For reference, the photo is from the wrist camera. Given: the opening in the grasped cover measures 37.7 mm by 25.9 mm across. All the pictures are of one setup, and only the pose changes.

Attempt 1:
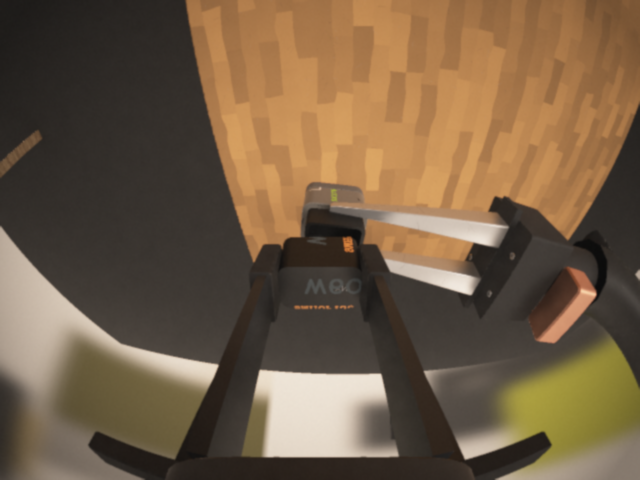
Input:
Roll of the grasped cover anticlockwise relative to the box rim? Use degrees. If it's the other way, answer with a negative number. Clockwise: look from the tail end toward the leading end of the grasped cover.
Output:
6

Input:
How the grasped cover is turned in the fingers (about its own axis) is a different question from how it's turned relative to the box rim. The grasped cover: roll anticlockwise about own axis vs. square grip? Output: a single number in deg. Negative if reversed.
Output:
0
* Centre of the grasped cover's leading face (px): (320,257)
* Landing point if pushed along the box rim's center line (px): (320,245)
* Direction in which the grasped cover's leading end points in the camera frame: [0.00, -0.56, 0.83]

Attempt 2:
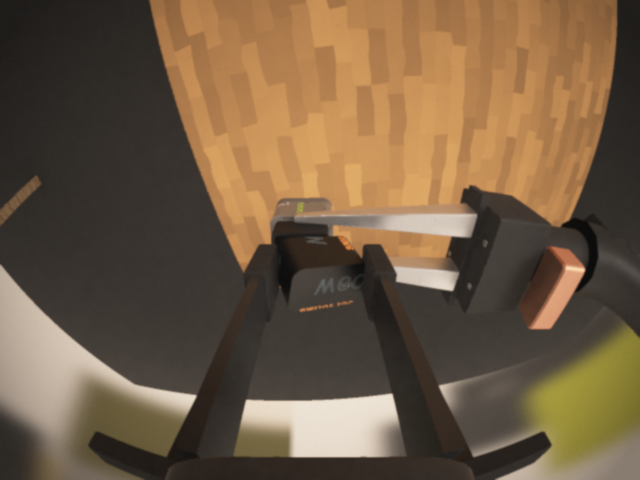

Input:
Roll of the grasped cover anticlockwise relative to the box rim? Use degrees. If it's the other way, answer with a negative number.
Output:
-10

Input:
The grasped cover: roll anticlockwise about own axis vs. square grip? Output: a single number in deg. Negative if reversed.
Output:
-11
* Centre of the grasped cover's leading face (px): (311,257)
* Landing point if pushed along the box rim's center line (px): (312,244)
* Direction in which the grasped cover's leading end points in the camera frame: [-0.35, -0.55, 0.76]

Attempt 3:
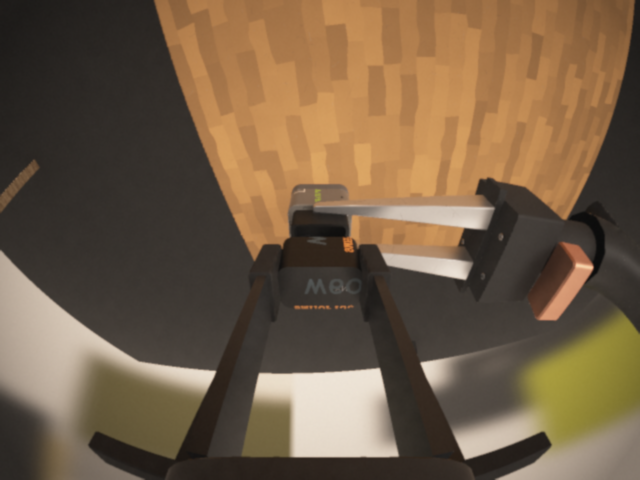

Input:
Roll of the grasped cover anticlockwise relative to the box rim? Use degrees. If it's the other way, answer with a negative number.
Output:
0

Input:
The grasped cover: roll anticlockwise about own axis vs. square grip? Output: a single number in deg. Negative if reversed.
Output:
0
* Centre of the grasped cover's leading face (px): (319,257)
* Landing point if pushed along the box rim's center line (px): (319,240)
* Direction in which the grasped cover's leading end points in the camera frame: [0.00, -0.56, 0.83]

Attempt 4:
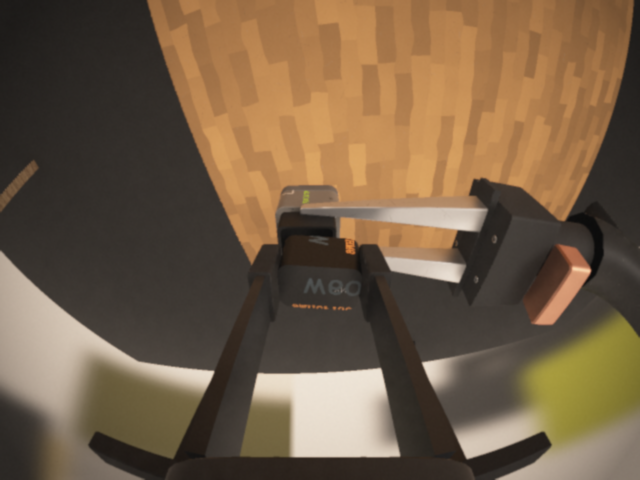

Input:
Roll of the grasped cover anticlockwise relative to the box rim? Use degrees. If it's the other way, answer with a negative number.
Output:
-2

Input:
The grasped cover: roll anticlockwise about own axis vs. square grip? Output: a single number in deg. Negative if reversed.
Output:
-2
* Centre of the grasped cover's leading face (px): (321,257)
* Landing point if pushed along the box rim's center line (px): (321,243)
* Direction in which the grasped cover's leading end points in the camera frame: [0.05, -0.56, 0.83]

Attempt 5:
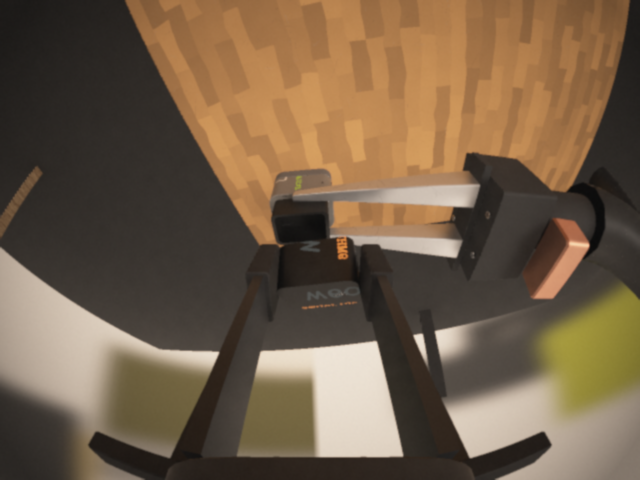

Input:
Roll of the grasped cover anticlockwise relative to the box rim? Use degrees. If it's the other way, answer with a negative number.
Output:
8

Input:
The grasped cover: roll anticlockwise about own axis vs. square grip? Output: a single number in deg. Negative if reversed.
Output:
13
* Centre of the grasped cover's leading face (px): (319,254)
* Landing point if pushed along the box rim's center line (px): (319,228)
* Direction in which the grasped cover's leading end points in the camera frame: [-0.02, -0.82, 0.58]

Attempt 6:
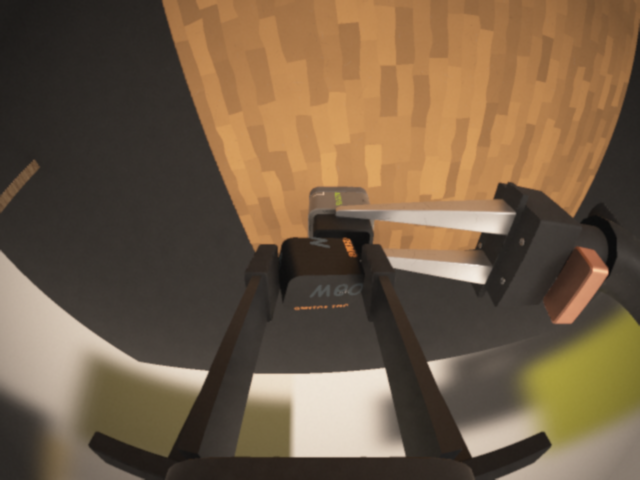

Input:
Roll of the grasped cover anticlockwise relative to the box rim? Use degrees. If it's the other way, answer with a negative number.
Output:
-13

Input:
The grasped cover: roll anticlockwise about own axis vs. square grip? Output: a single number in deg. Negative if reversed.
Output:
-15
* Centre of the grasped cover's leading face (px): (314,256)
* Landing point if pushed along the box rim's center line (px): (314,245)
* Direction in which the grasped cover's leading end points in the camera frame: [-0.22, -0.69, 0.68]

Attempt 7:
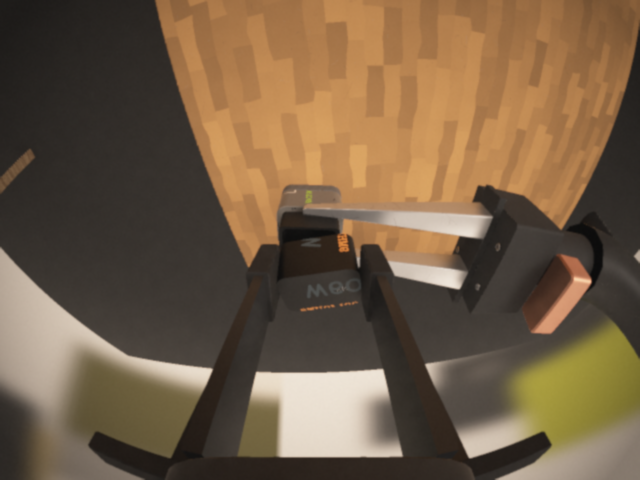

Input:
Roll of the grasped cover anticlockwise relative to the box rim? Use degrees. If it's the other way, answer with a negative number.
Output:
13

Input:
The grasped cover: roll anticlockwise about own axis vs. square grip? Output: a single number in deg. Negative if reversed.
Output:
10
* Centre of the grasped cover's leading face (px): (319,256)
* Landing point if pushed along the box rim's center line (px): (319,246)
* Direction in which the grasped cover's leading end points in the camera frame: [-0.04, -0.67, 0.75]

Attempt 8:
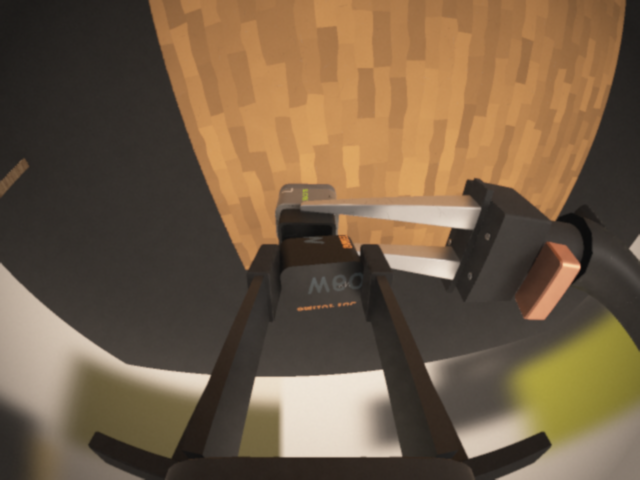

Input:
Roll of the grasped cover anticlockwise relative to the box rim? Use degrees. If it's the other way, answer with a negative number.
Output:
2

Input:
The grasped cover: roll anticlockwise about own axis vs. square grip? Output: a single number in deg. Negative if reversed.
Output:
0
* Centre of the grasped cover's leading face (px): (316,258)
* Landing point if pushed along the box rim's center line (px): (315,240)
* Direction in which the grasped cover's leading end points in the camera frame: [-0.14, -0.51, 0.85]
